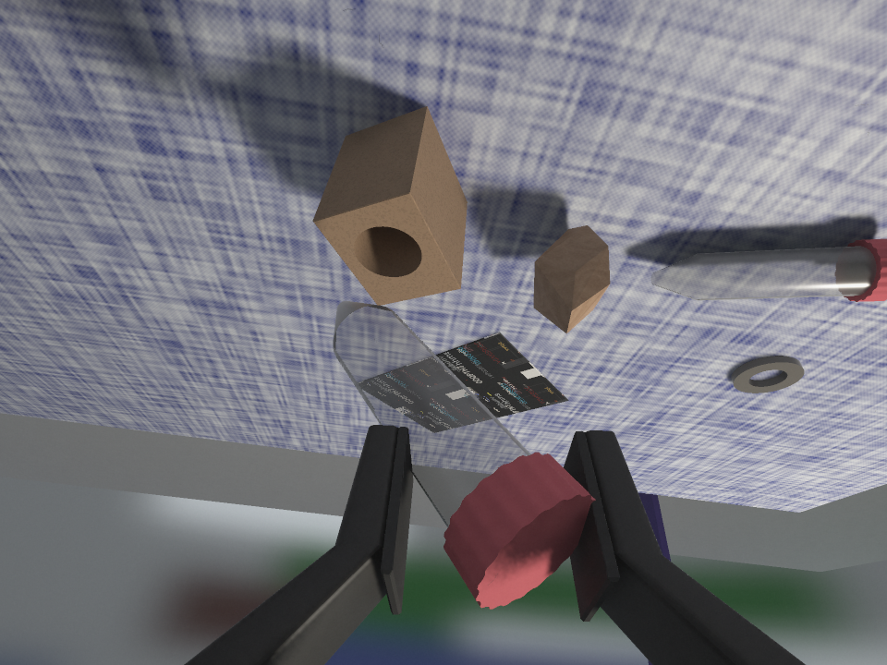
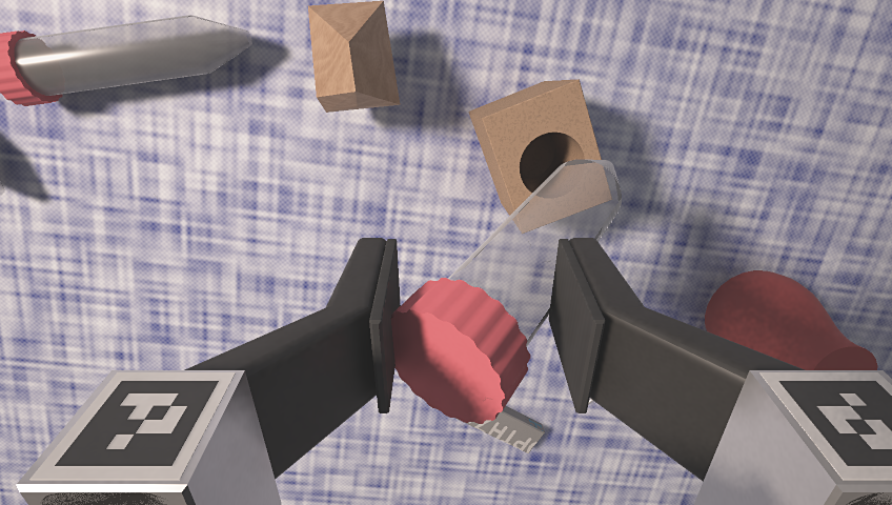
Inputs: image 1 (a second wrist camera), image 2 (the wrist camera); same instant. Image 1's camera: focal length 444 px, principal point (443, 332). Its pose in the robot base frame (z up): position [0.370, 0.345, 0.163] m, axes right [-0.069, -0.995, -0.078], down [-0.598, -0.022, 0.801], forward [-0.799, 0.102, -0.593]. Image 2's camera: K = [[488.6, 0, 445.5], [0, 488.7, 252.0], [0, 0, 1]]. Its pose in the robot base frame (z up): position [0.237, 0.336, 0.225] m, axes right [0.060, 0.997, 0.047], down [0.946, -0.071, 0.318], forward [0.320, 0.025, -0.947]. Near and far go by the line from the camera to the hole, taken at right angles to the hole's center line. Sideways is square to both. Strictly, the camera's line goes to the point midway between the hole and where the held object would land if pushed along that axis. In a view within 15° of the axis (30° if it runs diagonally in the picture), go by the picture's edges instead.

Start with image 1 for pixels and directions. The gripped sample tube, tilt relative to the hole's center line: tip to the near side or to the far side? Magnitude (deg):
29 degrees to the far side

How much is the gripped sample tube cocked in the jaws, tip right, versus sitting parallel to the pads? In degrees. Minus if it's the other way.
-33

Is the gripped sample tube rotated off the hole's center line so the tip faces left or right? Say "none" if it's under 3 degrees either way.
left

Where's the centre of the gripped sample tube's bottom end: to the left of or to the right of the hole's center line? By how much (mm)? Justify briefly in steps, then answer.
Tip at (344, 308), hole at (387, 253)
Gap along the axis ≈ 23.2 mm
Pushed straight in, it lands at (358, 257)
Its miss has a component of 27.4 px left
Scale that way ≈ 2.92 px/mm
Offset = 27.4 / 2.92 = 9.4 mm
Answer: 9.4 mm left

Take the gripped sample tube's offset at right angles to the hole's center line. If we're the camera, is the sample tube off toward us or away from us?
away from us

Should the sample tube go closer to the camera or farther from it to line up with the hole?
Closer
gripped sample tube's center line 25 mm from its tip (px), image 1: (376, 348)
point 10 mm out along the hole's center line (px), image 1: (383, 274)
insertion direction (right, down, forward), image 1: [0.08, -0.80, 0.59]
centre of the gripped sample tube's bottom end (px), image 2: (605, 168)
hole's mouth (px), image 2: (552, 166)
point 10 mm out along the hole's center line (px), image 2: (559, 170)
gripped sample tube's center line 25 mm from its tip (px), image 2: (576, 203)
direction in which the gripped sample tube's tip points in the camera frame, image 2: [0.54, -0.51, 0.67]
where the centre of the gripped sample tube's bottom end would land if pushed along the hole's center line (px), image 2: (582, 158)

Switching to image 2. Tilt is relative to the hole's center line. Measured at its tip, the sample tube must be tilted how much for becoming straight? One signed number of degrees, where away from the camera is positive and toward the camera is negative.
-28°

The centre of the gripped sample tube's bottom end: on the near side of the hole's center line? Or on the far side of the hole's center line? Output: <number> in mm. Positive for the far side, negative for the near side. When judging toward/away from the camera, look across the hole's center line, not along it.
+8.5

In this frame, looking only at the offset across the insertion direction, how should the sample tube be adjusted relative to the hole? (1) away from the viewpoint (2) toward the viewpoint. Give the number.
2
